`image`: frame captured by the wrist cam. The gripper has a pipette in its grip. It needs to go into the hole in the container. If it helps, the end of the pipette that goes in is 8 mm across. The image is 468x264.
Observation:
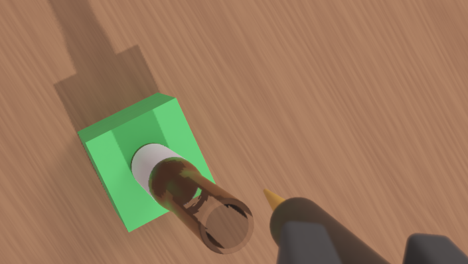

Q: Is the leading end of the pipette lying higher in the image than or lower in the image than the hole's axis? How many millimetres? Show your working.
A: Tip at [265, 191], hole at [227, 226]
Gap along the axis ≈ 2.9 mm
Pushed straight in, it lands at [262, 189]
Its miss has a component of 35.3 px up in the image
Scale that way ≈ 2.99 px/mm
Offset = 35.3 / 2.99 = 11.8 mm
Answer: 11.8 mm higher
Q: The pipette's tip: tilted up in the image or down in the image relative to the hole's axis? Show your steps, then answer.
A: Tip at [265, 191]
30 mm back along its center line: [281, 208]
If it were straight, that would be at [302, 211]
The difference has a component of 3.6 px up in the image
At about 3.46 px/mm, that's 3.6 / 3.46 = 1.0 mm
Its tail end leans asin(1.0 / 30) = 2° that way, so its tip points down in the image
Answer: Down
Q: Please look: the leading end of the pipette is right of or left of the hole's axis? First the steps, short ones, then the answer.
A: Tip at [265, 191], hole at [227, 226]
Gap along the axis ≈ 2.9 mm
Pushed straight in, it lands at [262, 189]
Its miss has a component of 35.1 px right
Scale that way ≈ 2.88 px/mm
Offset = 35.1 / 2.88 = 12.2 mm
Answer: Right
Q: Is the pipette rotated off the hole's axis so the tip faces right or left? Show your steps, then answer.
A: Tip at [265, 191]
30 mm back along its center line: [281, 208]
If it were straight, that would be at [302, 211]
The difference has a component of 19.7 px left
At about 3.28 px/mm, that's 19.7 / 3.28 = 6.0 mm
Its tail end leans asin(6.0 / 30) = 12° that way, so its tip points right
Answer: Right
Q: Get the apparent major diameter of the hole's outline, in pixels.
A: 46
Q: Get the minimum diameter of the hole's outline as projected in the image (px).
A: 42
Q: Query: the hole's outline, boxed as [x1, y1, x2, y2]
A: [205, 204, 248, 248]
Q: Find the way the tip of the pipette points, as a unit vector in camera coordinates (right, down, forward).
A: [-0.02, -0.02, 1.00]
